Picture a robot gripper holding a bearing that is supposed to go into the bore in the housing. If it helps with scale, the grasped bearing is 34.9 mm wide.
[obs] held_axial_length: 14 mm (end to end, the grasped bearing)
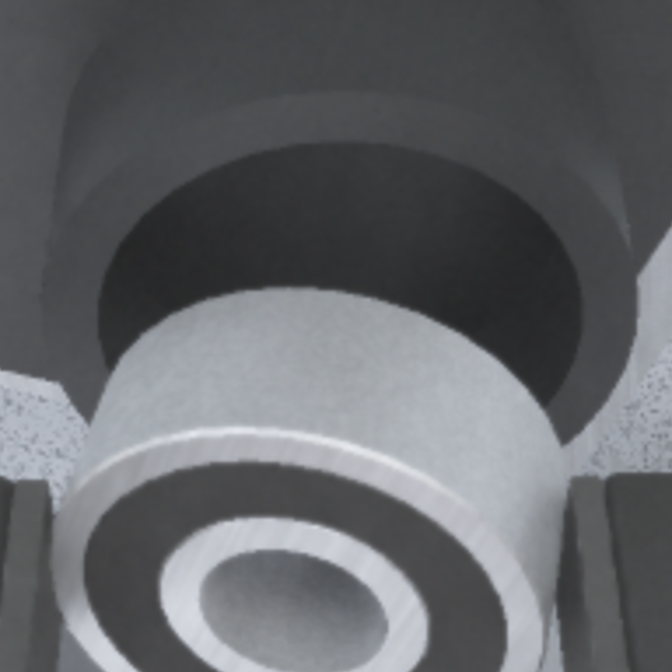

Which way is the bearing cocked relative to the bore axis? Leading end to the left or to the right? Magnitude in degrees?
11° right
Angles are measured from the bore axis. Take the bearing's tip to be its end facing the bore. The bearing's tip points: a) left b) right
b
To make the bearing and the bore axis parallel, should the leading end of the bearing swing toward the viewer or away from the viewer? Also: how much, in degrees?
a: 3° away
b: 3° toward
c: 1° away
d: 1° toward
b
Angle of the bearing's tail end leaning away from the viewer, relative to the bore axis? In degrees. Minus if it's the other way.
-3
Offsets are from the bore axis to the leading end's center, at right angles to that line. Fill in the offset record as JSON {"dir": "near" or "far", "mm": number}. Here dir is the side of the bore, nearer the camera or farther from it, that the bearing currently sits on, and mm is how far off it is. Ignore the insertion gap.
{"dir": "far", "mm": 5.7}
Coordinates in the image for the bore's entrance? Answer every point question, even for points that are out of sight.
(340, 333)
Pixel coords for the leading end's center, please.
(330, 472)
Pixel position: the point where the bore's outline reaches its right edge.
(582, 329)
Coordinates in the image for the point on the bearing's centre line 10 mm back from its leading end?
(303, 574)
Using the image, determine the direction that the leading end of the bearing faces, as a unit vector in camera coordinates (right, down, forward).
[0.18, -0.72, 0.67]
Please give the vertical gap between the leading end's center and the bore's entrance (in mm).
8.7
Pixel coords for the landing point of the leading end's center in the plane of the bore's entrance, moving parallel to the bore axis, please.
(329, 386)
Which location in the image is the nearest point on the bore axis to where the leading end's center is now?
(342, 420)
